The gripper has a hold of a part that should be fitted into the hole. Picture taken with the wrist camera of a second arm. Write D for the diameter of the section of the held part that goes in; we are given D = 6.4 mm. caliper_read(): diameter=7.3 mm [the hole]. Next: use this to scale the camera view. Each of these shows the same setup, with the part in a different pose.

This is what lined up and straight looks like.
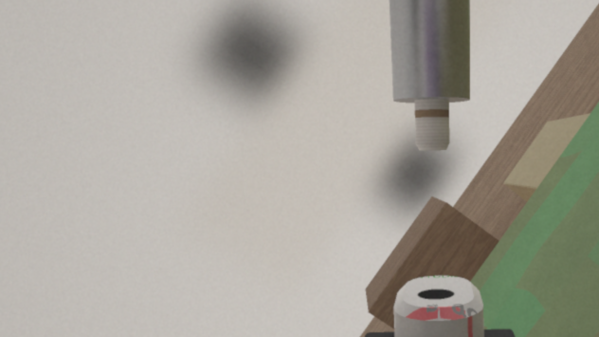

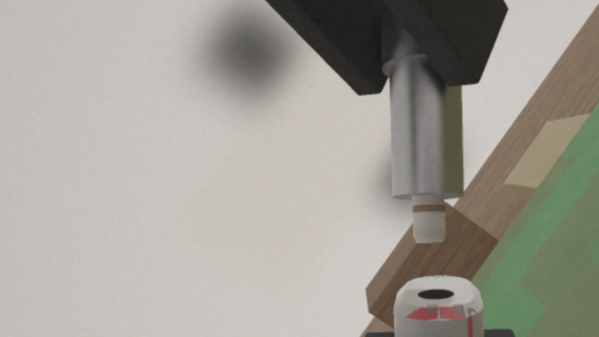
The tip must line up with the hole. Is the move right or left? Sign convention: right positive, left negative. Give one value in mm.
+1.0

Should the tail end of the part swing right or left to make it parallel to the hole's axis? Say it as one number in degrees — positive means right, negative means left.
0

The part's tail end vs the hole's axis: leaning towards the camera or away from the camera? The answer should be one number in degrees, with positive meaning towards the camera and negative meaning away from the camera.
-12

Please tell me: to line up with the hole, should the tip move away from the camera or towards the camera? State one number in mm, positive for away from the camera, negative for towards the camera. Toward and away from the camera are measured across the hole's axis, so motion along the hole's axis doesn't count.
-2.5

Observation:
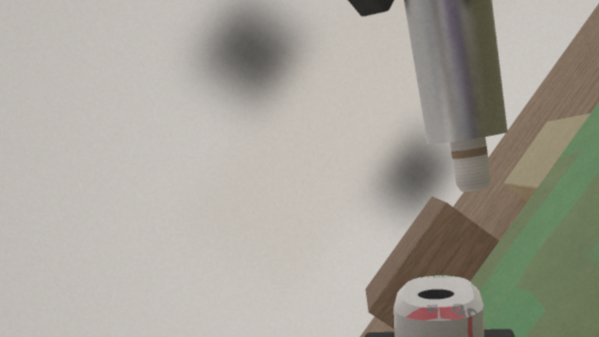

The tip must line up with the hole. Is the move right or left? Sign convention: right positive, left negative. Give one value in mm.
-7.6

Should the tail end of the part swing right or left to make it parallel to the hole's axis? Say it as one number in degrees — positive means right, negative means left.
+8

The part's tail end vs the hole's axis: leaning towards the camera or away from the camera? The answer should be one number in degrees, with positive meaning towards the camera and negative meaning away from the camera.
+3

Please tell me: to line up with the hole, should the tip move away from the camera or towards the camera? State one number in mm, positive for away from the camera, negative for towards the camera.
+5.6

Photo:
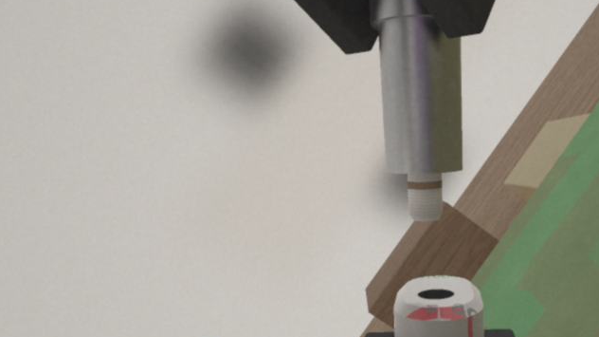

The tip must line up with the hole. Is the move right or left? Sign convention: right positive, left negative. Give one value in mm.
+1.6

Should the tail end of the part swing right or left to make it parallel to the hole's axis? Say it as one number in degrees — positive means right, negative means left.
+1

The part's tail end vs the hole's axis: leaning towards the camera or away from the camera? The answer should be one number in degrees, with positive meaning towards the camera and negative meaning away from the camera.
+1

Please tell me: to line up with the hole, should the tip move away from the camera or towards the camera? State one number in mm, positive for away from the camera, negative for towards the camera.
+1.6

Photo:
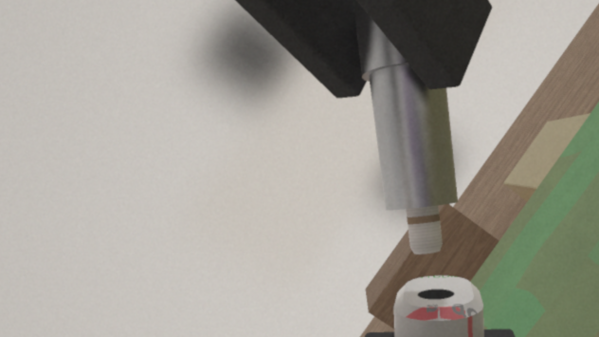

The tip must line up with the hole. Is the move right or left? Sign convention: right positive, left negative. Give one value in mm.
+1.6

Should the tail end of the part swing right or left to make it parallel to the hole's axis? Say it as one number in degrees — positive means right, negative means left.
+5

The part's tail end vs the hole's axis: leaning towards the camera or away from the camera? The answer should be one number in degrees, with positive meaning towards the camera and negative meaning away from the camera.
-5

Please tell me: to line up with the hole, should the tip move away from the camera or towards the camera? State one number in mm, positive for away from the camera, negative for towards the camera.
-1.8

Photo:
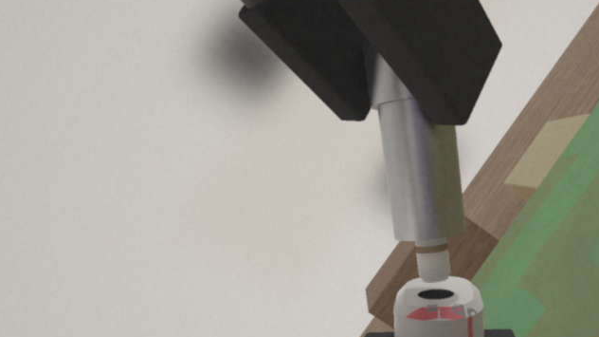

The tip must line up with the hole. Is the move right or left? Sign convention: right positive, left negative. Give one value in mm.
0.0

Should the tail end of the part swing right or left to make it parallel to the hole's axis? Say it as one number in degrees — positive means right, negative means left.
+5

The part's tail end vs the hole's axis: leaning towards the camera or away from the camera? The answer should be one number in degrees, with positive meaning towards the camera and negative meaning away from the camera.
-3

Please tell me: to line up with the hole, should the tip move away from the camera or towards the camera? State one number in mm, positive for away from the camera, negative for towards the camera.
-2.2

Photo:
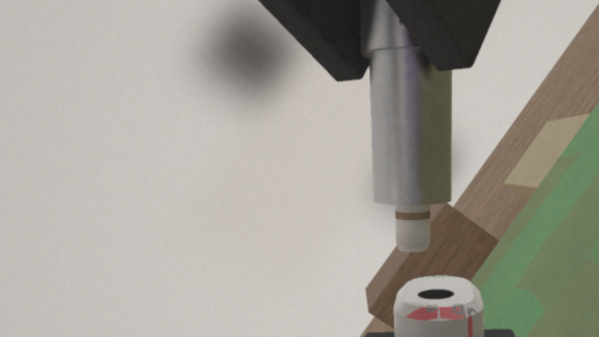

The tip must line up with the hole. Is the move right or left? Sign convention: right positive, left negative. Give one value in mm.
+4.2

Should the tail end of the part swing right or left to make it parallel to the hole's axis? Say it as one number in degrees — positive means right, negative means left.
-1

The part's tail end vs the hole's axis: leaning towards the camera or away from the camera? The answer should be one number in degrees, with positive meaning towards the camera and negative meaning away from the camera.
0

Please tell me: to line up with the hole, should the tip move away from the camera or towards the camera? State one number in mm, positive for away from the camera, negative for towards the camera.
+3.6

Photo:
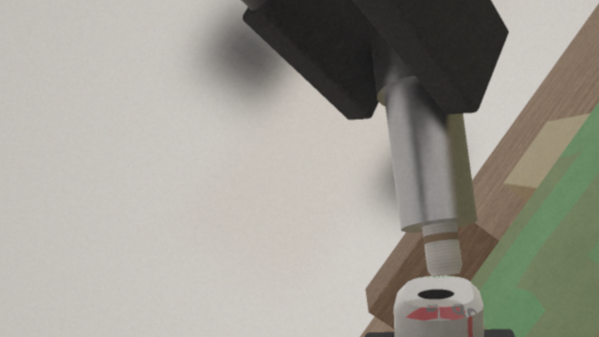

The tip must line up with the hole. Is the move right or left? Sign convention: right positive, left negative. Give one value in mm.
-1.9

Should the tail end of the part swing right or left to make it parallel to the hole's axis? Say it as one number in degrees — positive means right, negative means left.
+6

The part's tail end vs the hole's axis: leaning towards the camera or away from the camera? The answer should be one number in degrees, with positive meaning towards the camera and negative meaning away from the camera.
-17

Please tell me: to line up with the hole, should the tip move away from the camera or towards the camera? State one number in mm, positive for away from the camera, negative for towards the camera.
+6.9
